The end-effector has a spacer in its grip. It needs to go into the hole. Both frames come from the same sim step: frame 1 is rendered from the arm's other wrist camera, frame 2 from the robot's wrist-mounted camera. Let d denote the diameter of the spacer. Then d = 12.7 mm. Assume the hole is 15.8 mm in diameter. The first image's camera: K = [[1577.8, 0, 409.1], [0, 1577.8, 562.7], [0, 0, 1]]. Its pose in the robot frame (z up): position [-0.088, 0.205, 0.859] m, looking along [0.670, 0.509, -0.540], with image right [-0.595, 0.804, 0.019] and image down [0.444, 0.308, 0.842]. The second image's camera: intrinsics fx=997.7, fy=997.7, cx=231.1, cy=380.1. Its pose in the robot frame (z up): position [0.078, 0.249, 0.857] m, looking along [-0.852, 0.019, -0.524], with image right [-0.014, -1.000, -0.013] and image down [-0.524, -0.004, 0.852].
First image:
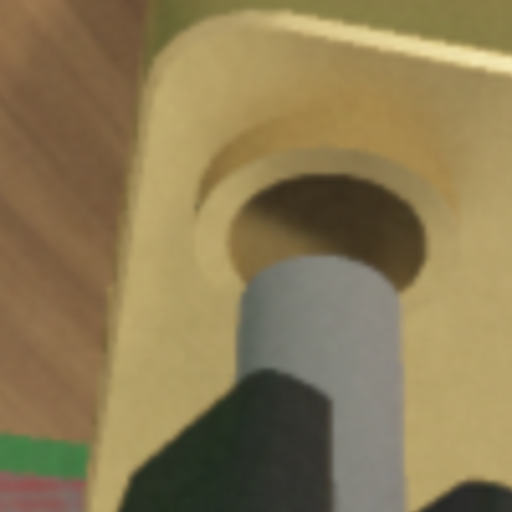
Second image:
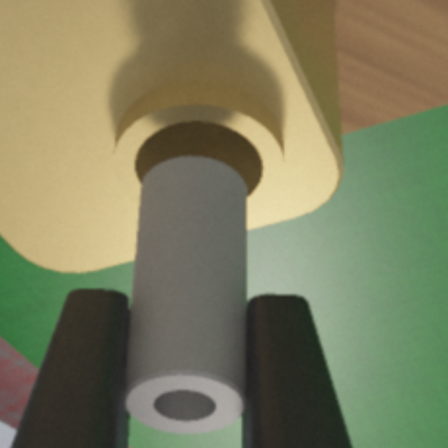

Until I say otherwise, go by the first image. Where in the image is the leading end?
(320, 313)
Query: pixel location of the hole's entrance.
(327, 248)
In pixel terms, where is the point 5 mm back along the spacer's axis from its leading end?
(319, 363)
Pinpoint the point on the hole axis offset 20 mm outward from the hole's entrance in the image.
(325, 453)
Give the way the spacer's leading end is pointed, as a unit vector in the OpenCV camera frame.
[-0.02, -0.84, 0.54]
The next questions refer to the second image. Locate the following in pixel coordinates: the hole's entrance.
(199, 169)
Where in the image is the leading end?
(194, 194)
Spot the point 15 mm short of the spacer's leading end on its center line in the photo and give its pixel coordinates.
(189, 297)
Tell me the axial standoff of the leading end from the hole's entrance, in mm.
6 mm
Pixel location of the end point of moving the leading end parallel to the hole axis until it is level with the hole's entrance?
(195, 160)
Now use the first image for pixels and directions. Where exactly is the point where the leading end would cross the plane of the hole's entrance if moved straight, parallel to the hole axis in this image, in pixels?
(320, 260)
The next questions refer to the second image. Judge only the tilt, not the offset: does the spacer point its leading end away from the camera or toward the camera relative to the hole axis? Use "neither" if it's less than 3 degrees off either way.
neither
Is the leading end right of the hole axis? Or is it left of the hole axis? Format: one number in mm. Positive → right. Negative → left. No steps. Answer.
0
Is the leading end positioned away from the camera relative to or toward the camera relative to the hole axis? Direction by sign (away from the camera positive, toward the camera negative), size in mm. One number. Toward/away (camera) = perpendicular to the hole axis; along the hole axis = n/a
-1
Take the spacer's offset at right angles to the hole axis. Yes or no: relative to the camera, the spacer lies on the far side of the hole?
No
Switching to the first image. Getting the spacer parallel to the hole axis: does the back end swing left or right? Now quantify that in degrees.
0.0 degrees
